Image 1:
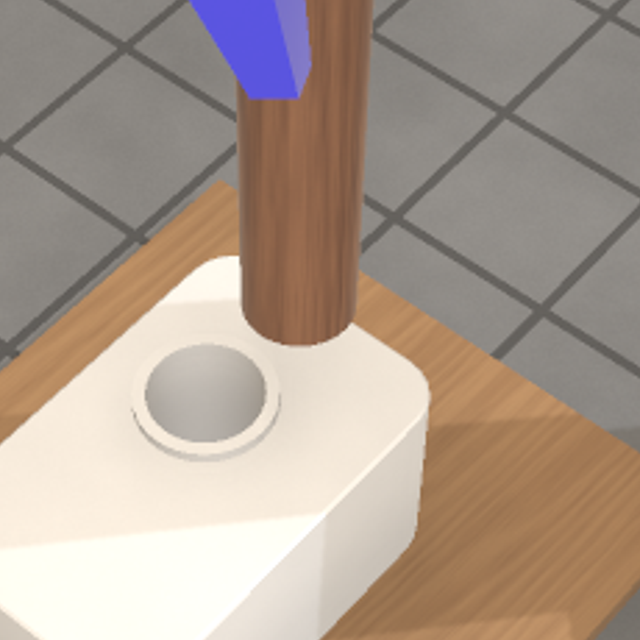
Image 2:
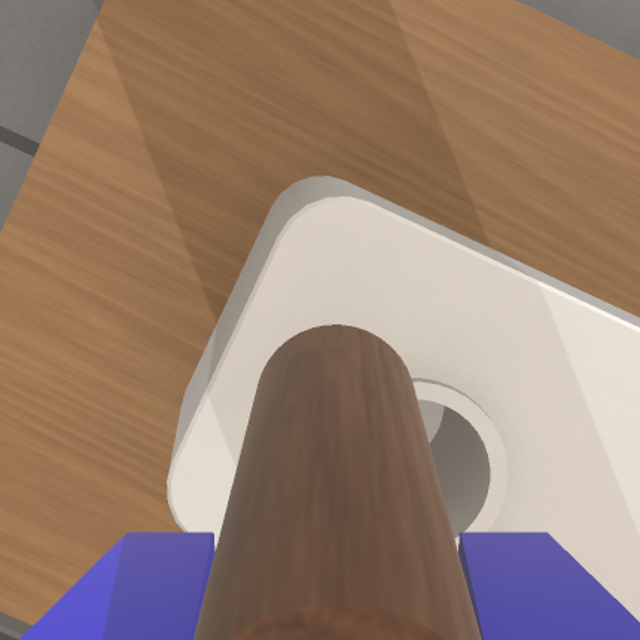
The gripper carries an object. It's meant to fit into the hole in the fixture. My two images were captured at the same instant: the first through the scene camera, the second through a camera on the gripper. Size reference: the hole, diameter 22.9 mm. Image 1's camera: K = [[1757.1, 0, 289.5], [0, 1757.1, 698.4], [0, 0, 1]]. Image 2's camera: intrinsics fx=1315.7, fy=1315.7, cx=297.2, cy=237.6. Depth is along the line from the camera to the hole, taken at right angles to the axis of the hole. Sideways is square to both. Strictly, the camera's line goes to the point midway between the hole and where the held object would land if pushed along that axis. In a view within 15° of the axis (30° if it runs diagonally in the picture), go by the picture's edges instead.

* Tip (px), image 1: (299, 302)
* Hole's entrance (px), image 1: (205, 392)
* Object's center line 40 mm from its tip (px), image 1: (301, 129)
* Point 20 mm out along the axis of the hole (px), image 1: (199, 324)
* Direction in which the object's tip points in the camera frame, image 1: [-0.01, 0.51, 0.86]
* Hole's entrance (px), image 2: (412, 476)
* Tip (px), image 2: (335, 403)
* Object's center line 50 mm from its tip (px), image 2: (336, 530)
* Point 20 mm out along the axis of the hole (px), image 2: (432, 520)
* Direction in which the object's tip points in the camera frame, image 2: [0.03, -0.12, 0.99]
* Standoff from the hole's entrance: 16 mm
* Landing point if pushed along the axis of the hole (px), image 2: (327, 376)
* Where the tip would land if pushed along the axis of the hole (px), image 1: (299, 357)
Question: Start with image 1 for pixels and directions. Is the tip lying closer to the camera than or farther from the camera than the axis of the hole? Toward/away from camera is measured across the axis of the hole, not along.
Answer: Farther
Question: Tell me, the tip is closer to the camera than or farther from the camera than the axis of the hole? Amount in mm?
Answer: Farther, 7 mm
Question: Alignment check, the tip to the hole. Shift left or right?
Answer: Left
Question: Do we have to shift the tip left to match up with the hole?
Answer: Yes
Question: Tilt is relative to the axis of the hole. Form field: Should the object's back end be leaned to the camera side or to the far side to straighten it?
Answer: The back end should be leaned 4° to the camera side.
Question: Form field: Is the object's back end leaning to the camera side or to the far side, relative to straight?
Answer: The back end leans 4° to the far side.
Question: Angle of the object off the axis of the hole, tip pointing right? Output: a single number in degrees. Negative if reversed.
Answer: -1
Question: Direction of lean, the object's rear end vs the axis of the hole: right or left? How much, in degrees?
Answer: Right, 1°
